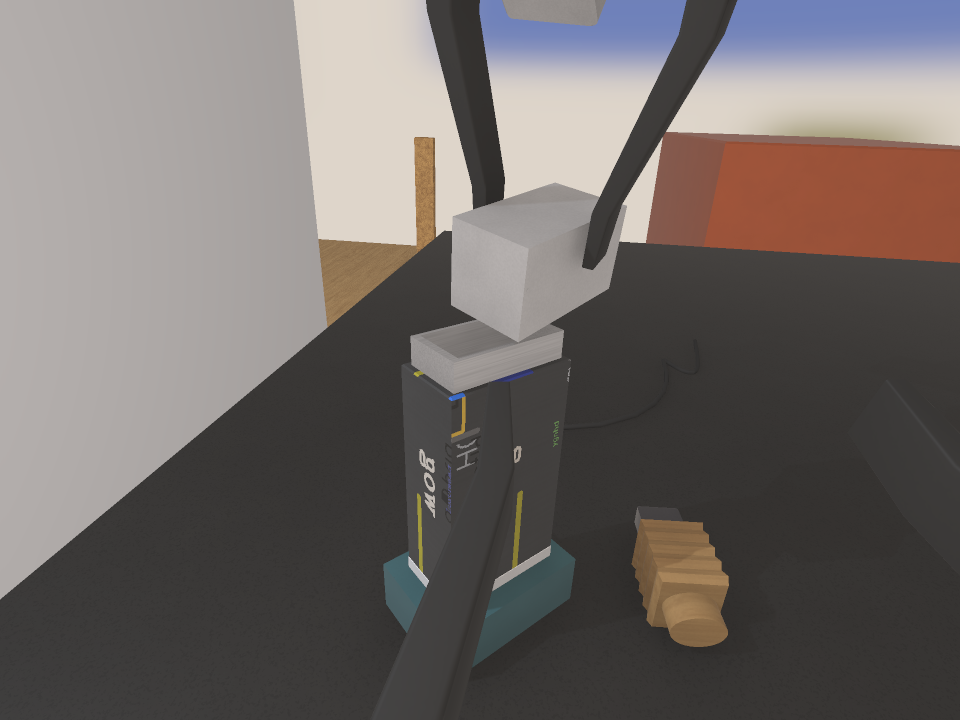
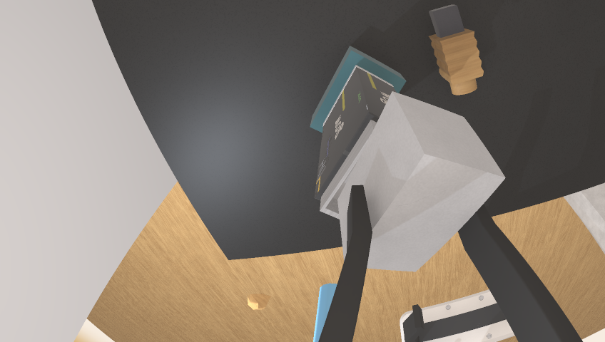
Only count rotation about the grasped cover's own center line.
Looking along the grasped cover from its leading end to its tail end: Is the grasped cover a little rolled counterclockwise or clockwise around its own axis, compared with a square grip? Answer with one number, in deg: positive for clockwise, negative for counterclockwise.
-15.5

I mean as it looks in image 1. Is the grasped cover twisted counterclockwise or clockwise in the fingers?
clockwise

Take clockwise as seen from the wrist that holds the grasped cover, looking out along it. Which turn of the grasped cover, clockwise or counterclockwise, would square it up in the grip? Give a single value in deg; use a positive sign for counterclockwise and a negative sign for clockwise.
15.5

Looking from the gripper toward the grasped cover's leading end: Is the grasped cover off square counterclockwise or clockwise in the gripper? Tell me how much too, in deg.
15.5° clockwise
